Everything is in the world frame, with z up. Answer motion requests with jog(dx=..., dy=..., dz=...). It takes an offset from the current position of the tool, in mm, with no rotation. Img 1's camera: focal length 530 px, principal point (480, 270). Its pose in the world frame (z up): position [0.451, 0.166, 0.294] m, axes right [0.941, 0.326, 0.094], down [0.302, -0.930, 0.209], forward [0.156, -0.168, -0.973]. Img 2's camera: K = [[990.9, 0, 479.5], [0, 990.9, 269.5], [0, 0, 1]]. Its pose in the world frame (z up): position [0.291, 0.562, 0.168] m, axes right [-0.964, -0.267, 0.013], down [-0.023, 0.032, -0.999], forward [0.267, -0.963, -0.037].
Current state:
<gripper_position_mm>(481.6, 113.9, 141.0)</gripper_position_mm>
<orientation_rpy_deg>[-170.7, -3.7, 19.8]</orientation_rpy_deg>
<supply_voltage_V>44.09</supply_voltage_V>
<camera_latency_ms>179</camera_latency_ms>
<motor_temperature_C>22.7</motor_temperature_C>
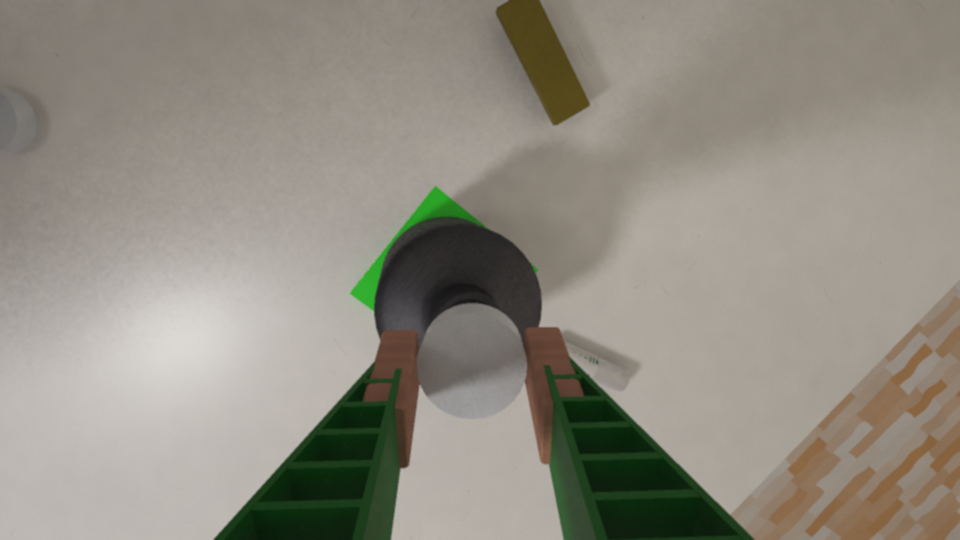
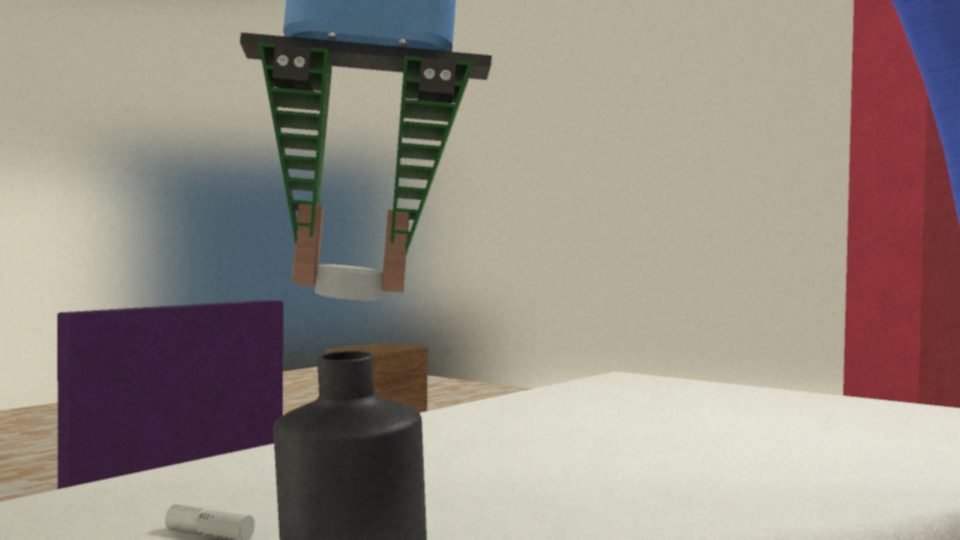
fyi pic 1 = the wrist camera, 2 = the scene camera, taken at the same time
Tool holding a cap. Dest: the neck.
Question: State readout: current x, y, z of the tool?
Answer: (481.6, 113.9, 141.0)
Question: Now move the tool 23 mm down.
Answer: jog(dx=0.0, dy=0.0, dz=-23.0)
